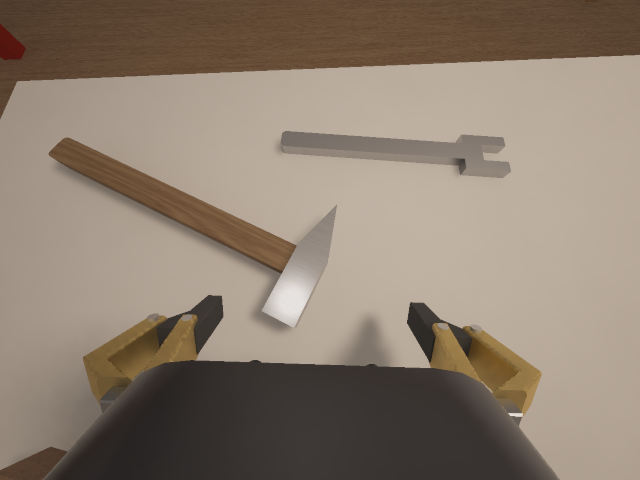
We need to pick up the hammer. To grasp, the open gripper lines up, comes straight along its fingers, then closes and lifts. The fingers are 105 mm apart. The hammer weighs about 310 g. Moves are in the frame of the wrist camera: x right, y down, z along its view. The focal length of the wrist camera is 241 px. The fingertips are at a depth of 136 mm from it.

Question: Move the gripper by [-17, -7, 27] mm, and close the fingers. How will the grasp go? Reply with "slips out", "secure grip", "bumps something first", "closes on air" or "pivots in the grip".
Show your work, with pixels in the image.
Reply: Open fingertips: [213, 284] and [368, 289]
Their height above the table: 10 mm
Way in: clear.
The fingers overlap it by 20 mm from their tips.
Width at the pads: 33 mm
Once gripped, the pads press on it head-on.
Weight: about 310 g
Center of mass: [284, 261]
The pads can hold that.
Answer: secure grip

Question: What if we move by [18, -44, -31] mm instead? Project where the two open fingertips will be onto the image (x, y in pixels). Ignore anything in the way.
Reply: [235, 224] and [475, 233]

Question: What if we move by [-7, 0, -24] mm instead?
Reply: [185, 321] and [411, 329]

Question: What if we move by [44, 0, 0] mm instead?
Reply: [300, 306] and [485, 313]

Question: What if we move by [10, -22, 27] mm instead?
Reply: [254, 262] and [409, 268]

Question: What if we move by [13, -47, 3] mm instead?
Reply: [248, 224] and [429, 231]

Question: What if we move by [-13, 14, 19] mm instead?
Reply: [214, 319] and [377, 325]
